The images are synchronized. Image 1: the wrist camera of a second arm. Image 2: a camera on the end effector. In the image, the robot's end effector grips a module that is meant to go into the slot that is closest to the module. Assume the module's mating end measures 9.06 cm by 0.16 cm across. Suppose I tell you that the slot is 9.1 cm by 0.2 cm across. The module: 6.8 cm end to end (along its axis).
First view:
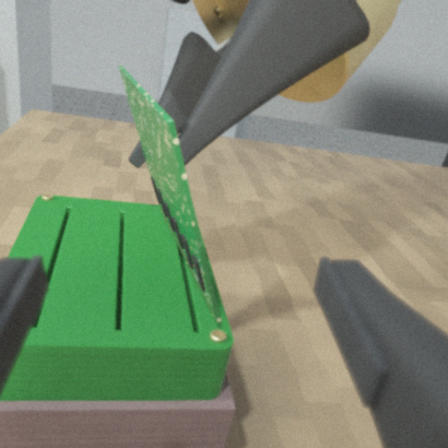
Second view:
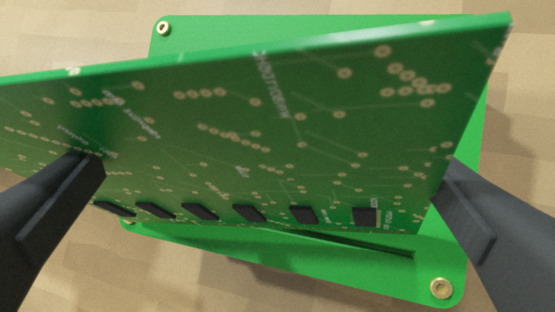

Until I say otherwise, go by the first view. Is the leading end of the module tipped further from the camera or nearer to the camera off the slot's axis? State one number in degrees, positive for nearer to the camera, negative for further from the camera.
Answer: -7
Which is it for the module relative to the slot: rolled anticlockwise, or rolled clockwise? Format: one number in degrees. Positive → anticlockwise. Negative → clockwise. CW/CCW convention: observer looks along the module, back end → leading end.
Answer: 9
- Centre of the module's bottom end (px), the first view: (184, 253)
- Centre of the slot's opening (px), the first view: (183, 261)
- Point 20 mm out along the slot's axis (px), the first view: (189, 218)
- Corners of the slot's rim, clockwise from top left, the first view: (172, 217), (175, 217), (199, 328), (193, 328)
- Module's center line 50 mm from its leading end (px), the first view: (153, 139)
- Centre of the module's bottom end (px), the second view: (254, 225)
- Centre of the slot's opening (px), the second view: (258, 223)
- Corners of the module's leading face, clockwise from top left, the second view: (136, 217), (406, 228), (407, 234), (135, 222)
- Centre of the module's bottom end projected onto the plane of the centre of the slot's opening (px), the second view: (258, 223)
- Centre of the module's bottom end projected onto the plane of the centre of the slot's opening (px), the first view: (182, 261)
